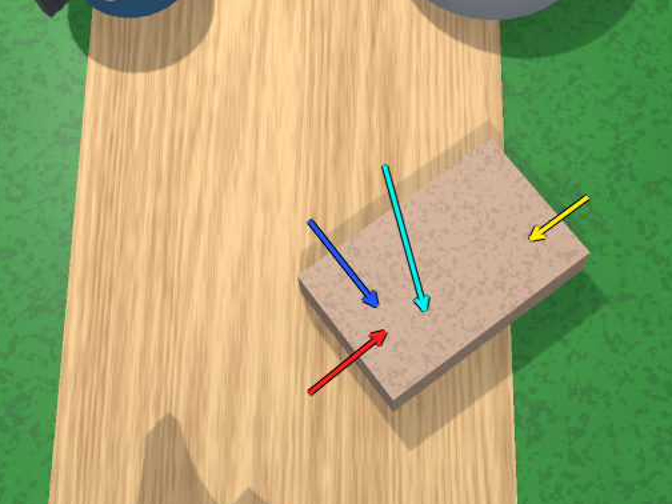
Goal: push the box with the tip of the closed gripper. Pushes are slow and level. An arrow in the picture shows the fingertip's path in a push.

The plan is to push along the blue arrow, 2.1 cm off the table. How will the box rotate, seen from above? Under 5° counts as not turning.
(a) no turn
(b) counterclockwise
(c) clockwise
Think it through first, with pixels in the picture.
The push goes from (310, 221) to (375, 304).
In the picture, it goes mostly down.
The center of mass is at (442, 272).
The push's line passes left of the center of mass.
Pushing down, left of the center of mass, turns it counterclockwise.
Answer: b
